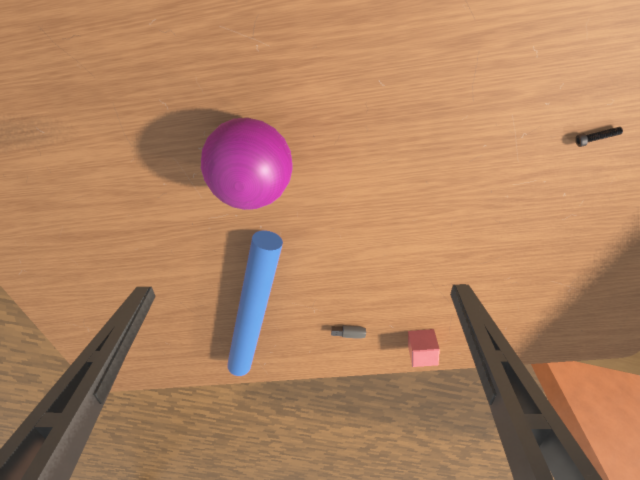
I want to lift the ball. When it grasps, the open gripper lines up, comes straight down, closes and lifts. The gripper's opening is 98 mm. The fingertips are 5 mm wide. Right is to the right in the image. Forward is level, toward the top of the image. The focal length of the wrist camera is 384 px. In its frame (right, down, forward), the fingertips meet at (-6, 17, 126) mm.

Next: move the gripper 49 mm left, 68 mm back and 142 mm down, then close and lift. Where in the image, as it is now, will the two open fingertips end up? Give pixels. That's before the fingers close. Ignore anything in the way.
(182, 219) and (315, 217)

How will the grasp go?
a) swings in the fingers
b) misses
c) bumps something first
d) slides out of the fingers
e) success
b
